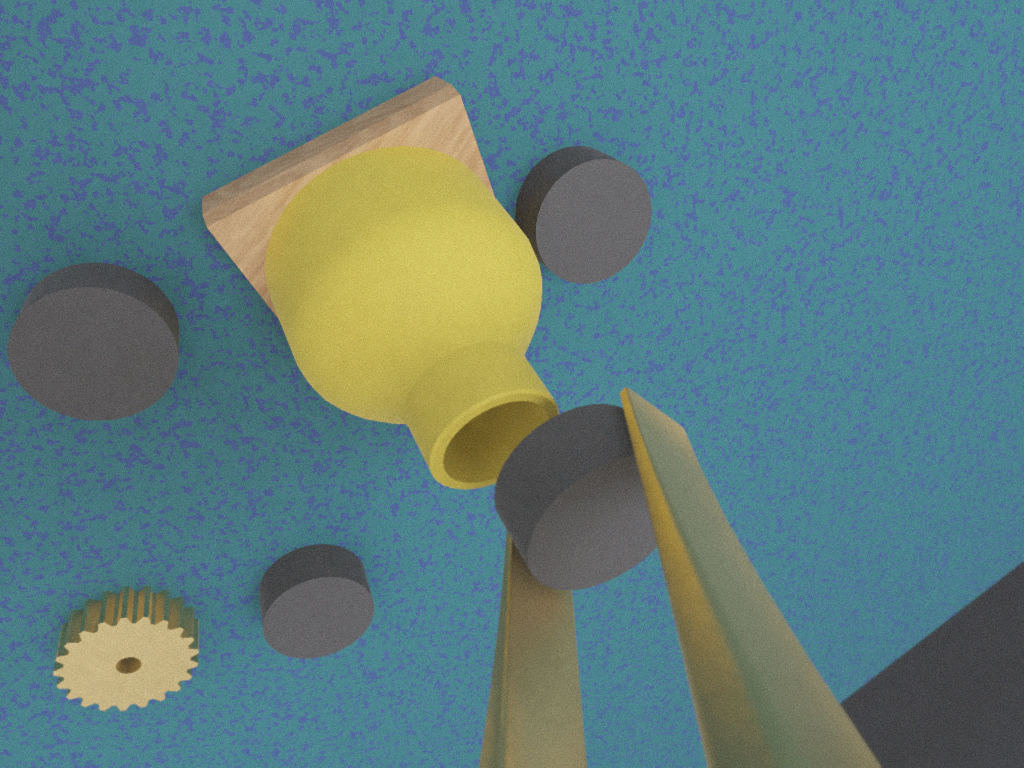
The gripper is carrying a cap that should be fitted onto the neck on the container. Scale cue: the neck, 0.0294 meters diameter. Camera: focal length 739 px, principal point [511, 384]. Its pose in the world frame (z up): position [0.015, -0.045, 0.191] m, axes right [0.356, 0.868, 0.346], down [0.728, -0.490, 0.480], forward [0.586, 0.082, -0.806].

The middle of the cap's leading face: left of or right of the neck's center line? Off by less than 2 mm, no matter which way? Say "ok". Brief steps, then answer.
Leading end at [571, 471], neck at [497, 443]
Gap along the axis ≈ 10.6 mm
Pushed straight on, it lands at [547, 435]
Its miss has a component of 46.6 px right
Scale that way ≈ 4.77 px/mm
Offset = 46.6 / 4.77 = 9.8 mm
Answer: Right

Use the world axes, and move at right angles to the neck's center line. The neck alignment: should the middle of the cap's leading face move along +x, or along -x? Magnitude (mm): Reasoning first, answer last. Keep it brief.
Move right ≈ -9.8 mm, along [-0.07, 1.00, 0.02]
Move farther from the camera ≈ -7.4 mm, along [0.95, 0.07, -0.29]
x: -9.8 × -0.07 + -7.4 × 0.95 = -6.3 mm
Answer: 6.3 mm -x

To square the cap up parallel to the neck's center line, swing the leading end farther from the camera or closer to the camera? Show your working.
Leading end at [571, 471]
10 mm back along its center line: [594, 504]
If it were straight, that would be at [595, 509]
The difference has a component of 3.8 px closer to the camera
At about 2.23 px/mm, that's 3.8 / 2.23 = 1.7 mm
Its rear end leans asin(1.7 / 10) = 10° that way, so its leading end points farther from the camera
Answer: Closer

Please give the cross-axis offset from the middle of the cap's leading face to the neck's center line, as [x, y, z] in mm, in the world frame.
[-6.4, -10.3, 2.0]

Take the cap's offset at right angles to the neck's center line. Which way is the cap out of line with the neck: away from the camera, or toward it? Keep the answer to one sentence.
It is out of line away from the camera.

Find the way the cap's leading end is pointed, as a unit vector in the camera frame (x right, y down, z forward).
[-0.41, -0.56, 0.72]

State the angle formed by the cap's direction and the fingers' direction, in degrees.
28
